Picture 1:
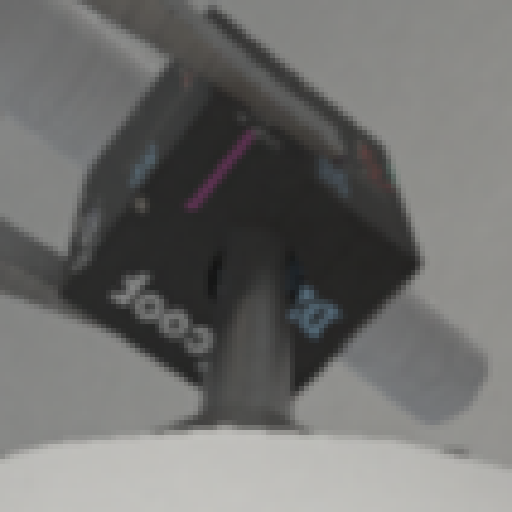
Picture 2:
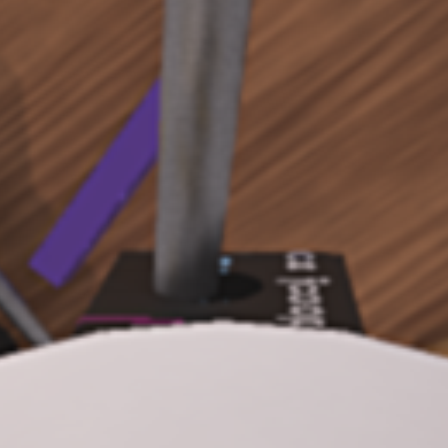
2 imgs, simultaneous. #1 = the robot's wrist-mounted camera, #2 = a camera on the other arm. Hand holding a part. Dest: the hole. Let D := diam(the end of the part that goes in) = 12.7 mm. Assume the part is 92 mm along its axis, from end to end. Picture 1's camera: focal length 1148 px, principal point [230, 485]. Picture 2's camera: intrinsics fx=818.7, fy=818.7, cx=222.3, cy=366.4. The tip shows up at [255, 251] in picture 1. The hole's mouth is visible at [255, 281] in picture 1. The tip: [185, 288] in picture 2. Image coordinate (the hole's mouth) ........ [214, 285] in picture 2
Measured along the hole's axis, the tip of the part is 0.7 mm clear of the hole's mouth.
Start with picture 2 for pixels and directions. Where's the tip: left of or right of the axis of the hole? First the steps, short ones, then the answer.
Tip at [185, 288], hole at [214, 285]
Gap along the axis ≈ 0.7 mm
Pushed straight in, it lands at [185, 292]
Its miss has a component of 29.2 px left
Scale that way ≈ 6.17 px/mm
Offset = 29.2 / 6.17 = 4.7 mm
=> left
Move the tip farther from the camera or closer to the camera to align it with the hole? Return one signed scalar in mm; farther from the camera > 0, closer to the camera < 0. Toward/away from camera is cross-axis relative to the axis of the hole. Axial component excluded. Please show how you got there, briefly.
Picture 2: tip at [185, 288], hole at [214, 285]
Picture 1: tip at [255, 251], hole at [255, 281]
Let g be the gap along the axis, d the offset away from picture 2's camera, and s the offset to the right in picture 2
s ≈ -4.7 mm
In picture 2 it looks -0.4 mm out along the axis: 0.95 g + 0.32 d + 0.01 s = -0.4
In picture 1 it looks 0.4 mm across the axis (right is positive): 0.79 d - 0.61 s = 0.4
Solving: g = 0.7 mm, d = -3.1 mm
=> 3.1
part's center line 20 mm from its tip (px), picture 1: [251, 319]
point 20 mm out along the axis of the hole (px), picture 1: [259, 342]
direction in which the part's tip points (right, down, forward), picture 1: [0.05, -0.66, 0.75]
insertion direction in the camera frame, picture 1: [-0.01, -0.60, 0.80]
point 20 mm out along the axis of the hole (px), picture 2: [213, 162]
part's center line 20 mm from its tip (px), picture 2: [195, 162]
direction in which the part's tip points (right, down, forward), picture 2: [-0.09, 0.90, 0.42]
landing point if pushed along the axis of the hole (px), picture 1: [255, 250]
